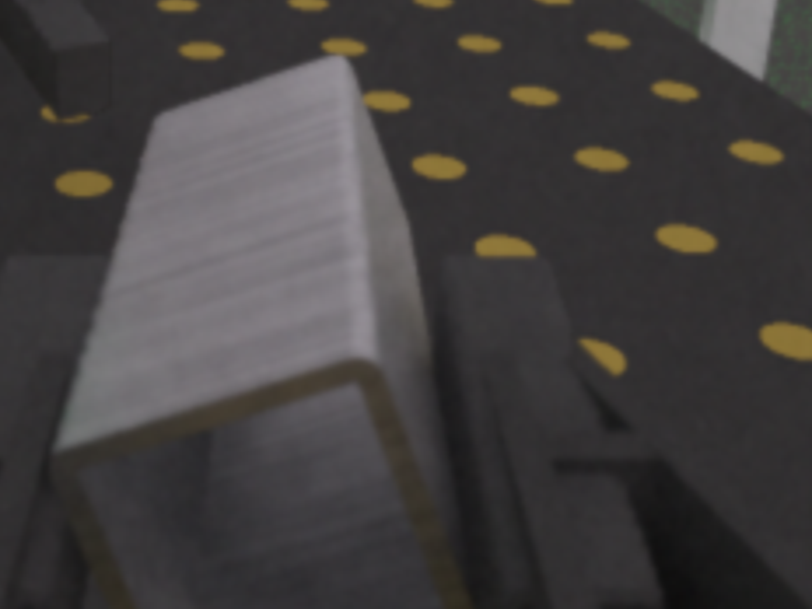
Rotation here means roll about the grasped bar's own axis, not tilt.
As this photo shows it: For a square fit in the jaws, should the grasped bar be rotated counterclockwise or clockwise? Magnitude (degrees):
Clockwise, 20°
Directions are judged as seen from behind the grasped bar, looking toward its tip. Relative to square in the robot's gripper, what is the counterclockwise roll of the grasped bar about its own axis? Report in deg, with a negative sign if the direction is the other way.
20
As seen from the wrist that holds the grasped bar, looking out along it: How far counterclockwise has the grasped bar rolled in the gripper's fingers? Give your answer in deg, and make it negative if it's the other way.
20
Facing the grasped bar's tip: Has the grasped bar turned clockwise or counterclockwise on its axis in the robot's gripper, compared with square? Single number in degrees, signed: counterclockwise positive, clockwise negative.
-20
